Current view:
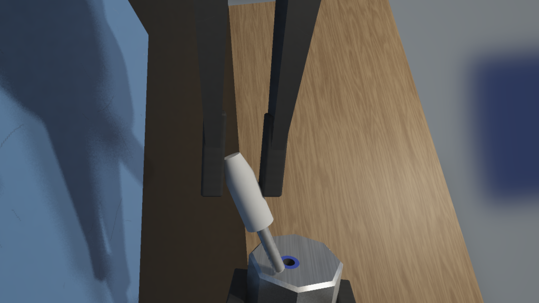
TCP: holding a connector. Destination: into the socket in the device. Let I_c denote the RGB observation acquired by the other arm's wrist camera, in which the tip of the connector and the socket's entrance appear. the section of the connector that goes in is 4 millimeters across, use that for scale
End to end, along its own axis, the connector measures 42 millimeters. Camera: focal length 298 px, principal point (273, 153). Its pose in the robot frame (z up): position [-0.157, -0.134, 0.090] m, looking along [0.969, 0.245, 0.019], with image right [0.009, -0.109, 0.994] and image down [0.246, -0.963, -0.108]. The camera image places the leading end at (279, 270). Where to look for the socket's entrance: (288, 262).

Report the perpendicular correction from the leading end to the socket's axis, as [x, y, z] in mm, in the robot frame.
[6.8, 3.0, 3.8]
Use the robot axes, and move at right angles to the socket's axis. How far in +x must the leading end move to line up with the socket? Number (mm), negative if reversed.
6.8
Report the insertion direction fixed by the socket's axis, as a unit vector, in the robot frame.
[0.48, -0.85, -0.19]
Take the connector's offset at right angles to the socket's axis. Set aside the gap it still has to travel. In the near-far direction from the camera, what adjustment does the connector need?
Move it farther from the camera.
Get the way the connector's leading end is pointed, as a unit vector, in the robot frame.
[0.42, -0.87, 0.27]
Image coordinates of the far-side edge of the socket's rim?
(289, 258)
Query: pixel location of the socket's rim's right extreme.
(294, 263)
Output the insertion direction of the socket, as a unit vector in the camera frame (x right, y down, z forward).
[-0.09, 0.96, 0.26]
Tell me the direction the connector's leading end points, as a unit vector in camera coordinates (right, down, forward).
[0.36, 0.91, 0.20]
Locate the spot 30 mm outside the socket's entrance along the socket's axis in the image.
(298, 184)
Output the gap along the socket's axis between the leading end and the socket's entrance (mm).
1.8
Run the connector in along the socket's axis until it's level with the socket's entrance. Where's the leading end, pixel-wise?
(279, 274)
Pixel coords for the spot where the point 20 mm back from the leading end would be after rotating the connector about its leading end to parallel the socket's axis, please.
(286, 216)
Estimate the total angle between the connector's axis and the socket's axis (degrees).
27
